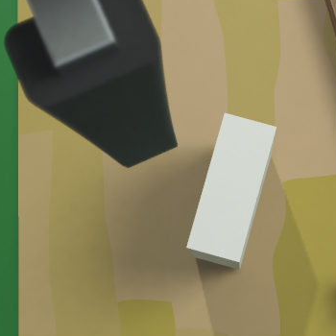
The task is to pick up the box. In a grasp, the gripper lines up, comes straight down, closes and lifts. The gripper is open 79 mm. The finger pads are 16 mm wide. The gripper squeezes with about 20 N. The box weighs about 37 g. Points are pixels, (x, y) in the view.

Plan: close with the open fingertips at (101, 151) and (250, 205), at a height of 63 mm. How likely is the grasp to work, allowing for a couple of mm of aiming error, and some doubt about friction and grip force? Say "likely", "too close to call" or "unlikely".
unlikely
